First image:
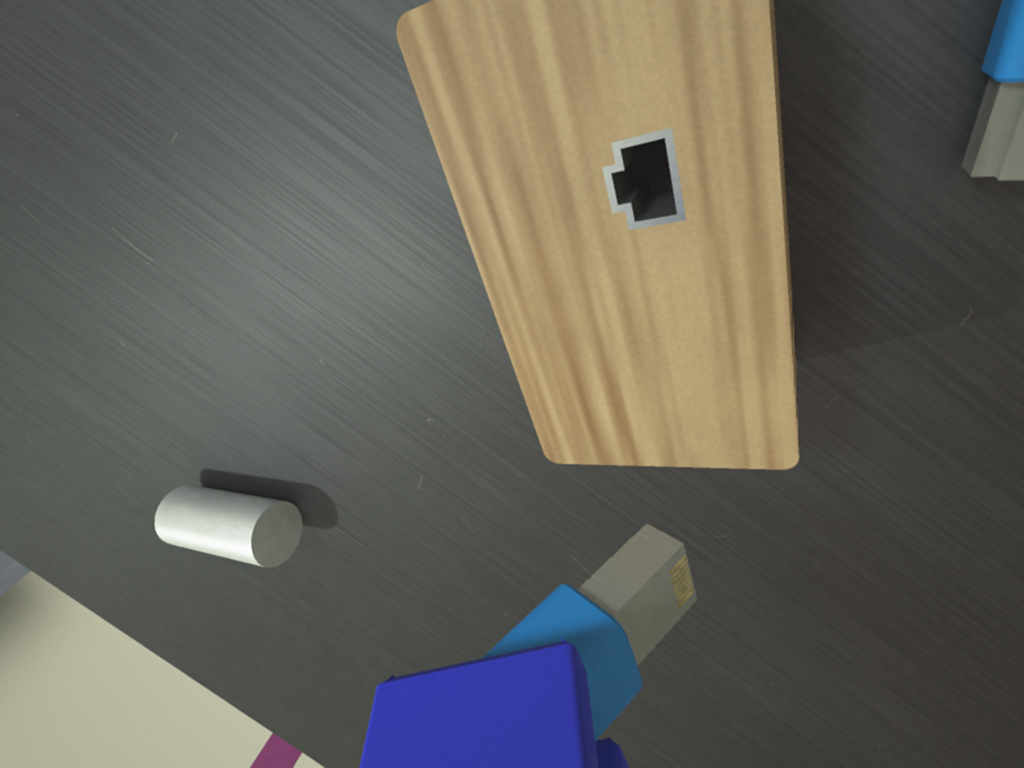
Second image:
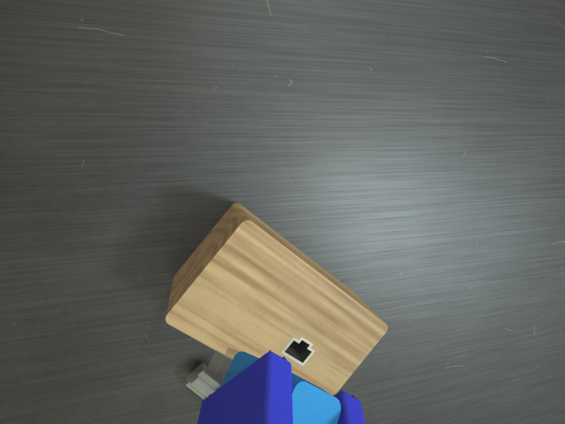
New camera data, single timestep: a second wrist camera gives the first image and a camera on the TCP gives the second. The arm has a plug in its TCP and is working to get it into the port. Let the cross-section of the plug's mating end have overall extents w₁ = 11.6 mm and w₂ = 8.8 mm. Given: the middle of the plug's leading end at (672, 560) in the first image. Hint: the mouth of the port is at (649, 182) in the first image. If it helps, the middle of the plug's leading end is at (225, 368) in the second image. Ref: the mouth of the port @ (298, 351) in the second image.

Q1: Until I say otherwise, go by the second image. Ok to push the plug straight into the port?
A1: No. Swing the plug's tail end 24.1° left and 16.8° away from the camera, pivoting on its leading end. Move the plug 26.9 mm right and 36.1 mm away from the camera. Then slide it straight in.
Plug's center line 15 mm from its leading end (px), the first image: (603, 632)
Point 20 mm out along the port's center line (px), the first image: (621, 228)
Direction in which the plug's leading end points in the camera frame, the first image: [0.75, -0.51, 0.43]
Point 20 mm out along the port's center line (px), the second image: (313, 383)
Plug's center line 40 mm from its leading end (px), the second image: (303, 415)
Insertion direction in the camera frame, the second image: [-0.25, -0.20, 0.95]
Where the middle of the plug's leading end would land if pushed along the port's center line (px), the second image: (218, 307)
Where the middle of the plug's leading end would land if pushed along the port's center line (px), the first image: (700, 409)
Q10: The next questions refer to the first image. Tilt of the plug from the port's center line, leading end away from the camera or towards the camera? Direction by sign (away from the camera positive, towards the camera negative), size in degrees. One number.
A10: -11.5
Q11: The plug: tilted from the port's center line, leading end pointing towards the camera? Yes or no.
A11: Yes
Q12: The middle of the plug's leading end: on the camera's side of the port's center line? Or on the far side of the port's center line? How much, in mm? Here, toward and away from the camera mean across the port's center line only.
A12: Far side, 40.7 mm
